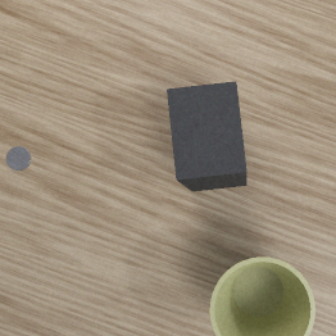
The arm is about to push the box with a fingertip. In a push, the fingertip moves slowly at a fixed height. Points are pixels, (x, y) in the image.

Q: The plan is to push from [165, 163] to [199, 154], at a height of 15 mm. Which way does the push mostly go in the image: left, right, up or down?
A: right

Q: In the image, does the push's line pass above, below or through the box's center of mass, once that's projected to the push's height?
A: Through it

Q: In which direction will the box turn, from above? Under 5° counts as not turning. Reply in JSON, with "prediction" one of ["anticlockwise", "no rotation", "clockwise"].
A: {"prediction": "no rotation"}
